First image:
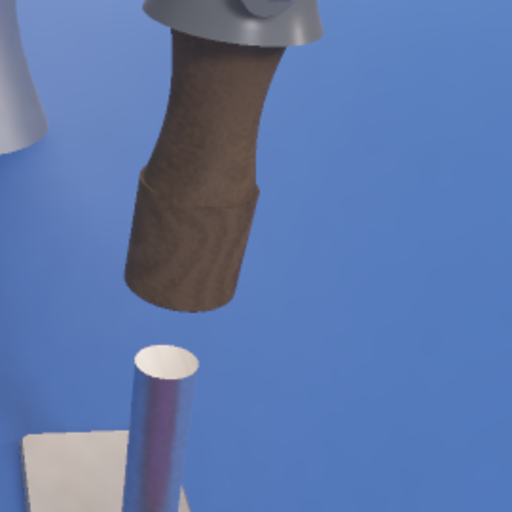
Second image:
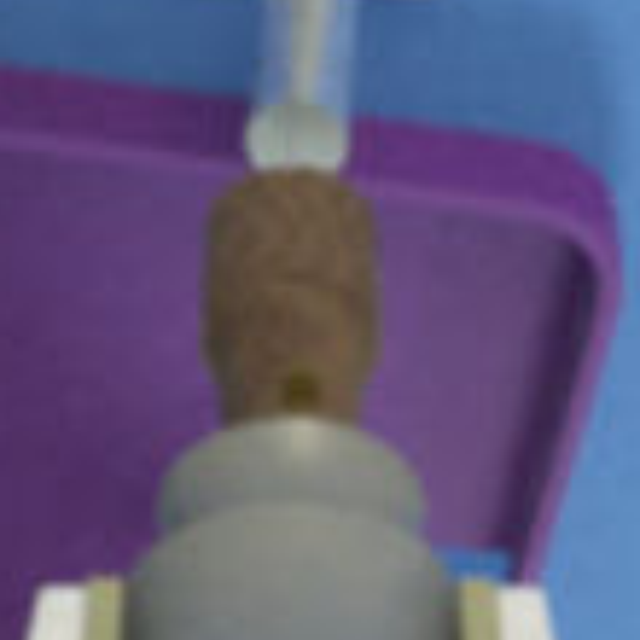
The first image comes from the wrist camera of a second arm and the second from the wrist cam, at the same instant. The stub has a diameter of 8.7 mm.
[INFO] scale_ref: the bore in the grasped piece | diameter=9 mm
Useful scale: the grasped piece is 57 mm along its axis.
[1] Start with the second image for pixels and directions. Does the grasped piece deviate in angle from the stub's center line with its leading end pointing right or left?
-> left
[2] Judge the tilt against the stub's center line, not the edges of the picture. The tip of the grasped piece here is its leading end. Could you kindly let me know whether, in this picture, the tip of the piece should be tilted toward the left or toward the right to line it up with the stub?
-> The tip should be tilted toward the right.
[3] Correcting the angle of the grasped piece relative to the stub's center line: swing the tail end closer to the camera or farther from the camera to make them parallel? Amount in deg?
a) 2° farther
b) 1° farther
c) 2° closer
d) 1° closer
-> c
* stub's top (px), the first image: (166, 361)
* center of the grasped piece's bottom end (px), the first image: (178, 284)
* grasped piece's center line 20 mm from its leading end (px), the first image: (209, 131)
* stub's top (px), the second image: (296, 143)
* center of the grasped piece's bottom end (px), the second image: (290, 232)
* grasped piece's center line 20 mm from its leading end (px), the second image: (290, 398)
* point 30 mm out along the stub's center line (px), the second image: (273, 365)
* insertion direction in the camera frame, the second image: [0.06, -0.70, 0.71]
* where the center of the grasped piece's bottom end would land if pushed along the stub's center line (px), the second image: (299, 149)
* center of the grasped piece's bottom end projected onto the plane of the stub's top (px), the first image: (169, 363)
